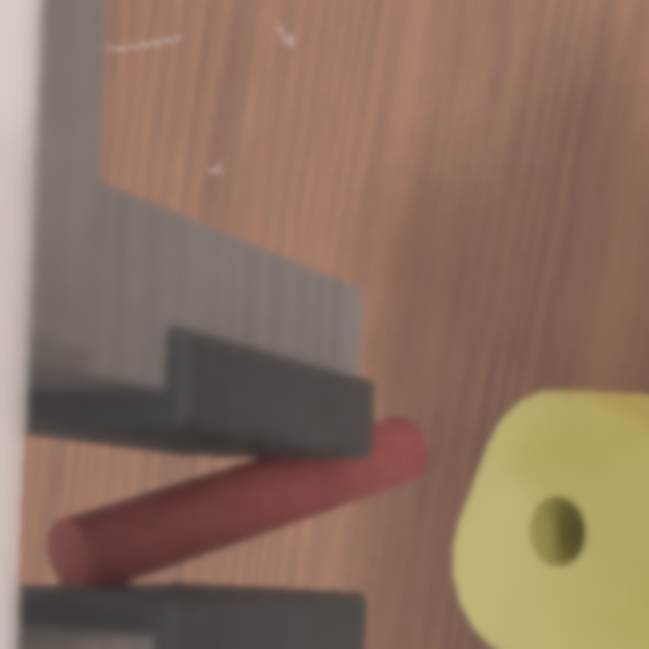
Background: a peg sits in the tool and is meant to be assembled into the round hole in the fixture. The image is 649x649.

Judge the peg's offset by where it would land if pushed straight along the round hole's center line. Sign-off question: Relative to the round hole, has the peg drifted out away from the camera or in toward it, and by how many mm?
Out away from the camera, 9.8 mm
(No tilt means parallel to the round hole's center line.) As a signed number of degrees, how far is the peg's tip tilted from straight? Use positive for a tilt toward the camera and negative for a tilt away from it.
+4°
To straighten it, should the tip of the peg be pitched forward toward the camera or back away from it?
The tip should be pitched back away from the camera.
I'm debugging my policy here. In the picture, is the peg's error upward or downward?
Upward
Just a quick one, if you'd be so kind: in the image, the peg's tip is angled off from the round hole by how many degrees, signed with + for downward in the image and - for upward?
-14°
